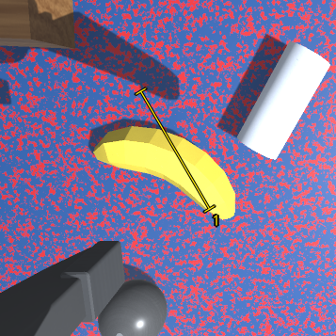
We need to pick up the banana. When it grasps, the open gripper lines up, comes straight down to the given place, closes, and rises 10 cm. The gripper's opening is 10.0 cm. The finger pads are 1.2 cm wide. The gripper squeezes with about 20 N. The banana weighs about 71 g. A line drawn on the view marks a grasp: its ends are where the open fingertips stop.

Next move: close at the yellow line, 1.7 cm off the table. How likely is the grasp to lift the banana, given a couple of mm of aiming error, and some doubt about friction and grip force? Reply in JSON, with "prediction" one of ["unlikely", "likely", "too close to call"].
{"prediction": "unlikely"}
